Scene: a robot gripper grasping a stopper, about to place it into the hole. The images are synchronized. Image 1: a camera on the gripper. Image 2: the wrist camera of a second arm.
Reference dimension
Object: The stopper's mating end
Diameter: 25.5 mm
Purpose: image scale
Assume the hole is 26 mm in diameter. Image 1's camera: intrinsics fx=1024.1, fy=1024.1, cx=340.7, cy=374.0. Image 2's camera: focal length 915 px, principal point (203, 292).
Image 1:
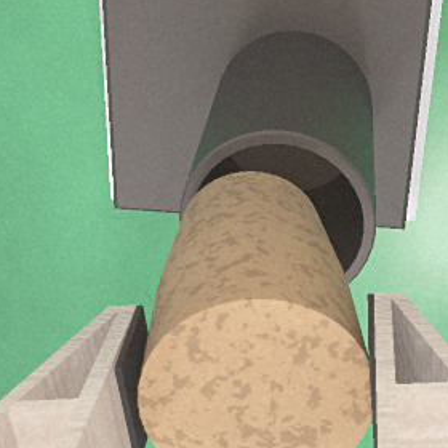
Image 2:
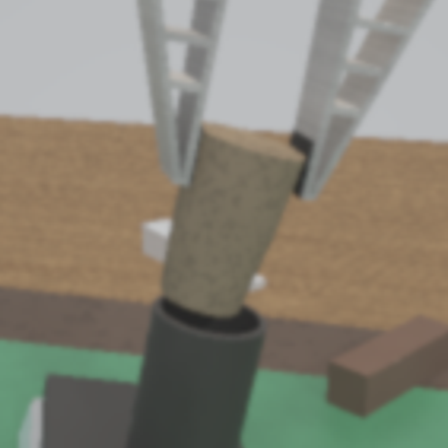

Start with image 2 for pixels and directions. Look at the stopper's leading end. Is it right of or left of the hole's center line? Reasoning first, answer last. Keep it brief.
Tip at (199, 297), hole at (210, 312)
Gap along the axis ≈ 3.8 mm
Pushed straight in, it lands at (196, 311)
Its miss has a component of 13.9 px left
Scale that way ≈ 3.97 px/mm
Offset = 13.9 / 3.97 = 3.5 mm
=> Left
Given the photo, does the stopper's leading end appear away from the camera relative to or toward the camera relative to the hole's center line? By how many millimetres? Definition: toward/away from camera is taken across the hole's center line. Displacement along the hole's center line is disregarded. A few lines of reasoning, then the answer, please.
Image 2: tip at (199, 297), hole at (210, 312)
Image 1: tip at (251, 237), hole at (277, 225)
Let g be the gap along the axis, d the offset away from image 2's camera, and s the offset to the right in image 2
s ≈ -3.5 mm
In image 2 it looks 3.1 mm out along the axis: 0.93 g + 0.36 d = 3.1
In image 1 it looks 2.3 mm out along the axis: 0.45 g - 0.89 d + 0.12 s = 2.3
Solving: g = 3.8 mm, d = -1.1 mm
=> Toward, 1.1 mm
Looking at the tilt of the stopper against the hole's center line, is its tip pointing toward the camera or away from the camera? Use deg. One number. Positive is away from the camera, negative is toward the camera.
-2
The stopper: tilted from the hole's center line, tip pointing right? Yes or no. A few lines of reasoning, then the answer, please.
Tip at (199, 297)
30 mm back along its center line: (236, 184)
If it were straight, that would be at (223, 182)
The difference has a component of 12.5 px right
At about 4.18 px/mm, that's 12.5 / 4.18 = 3.0 mm
Its back end leans asin(3.0 / 30) = 6° that way, so its tip points left
=> No
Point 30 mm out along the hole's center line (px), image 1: (262, 331)
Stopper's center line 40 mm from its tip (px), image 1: (257, 395)
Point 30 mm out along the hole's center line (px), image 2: (235, 199)
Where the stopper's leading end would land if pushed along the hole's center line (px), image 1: (253, 225)
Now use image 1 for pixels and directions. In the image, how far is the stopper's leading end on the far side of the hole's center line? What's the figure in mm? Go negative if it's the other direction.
0.7
